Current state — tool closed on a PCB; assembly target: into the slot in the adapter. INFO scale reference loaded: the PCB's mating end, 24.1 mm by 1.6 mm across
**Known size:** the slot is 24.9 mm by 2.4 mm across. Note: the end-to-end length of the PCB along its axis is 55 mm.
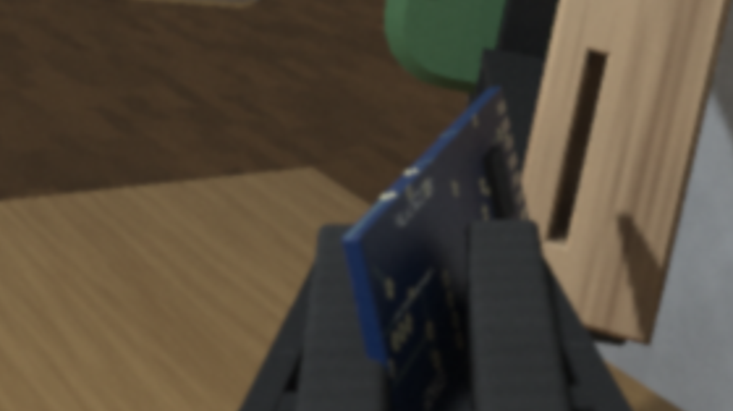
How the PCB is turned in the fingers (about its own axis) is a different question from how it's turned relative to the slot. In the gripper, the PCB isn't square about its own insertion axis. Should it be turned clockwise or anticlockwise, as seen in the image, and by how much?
clockwise, 11°
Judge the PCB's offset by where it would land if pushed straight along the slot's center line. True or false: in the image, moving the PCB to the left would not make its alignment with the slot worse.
False
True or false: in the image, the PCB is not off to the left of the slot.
False
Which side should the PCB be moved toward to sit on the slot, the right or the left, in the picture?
right
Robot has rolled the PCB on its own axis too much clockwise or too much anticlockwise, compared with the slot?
anticlockwise
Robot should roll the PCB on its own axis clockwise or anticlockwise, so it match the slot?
clockwise
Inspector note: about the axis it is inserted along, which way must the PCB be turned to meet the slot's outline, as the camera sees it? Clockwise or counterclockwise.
clockwise
